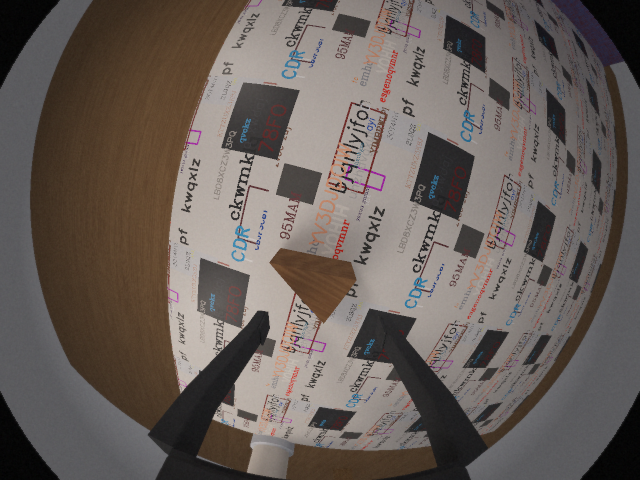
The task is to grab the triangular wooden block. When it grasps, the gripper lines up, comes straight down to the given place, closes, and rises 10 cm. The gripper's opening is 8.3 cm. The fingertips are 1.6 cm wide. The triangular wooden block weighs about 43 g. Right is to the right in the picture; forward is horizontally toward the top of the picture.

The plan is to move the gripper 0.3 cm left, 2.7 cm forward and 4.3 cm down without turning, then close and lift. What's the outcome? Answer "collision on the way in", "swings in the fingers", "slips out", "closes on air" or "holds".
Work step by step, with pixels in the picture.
Open fingertips: [274, 268] and [366, 271]
Their height above the table: 2.0 cm
Way in: clear.
The fingers overlap it by 2.5 cm from their tips.
Width at the pads: 6.2 cm
Once gripped, the pads press on it about 15° from head-on.
Weight: about 43 g
Center of mass: [317, 279], 1.0 cm horizontally from the middle of where it's gripped
The pads can hold that.
Answer: holds
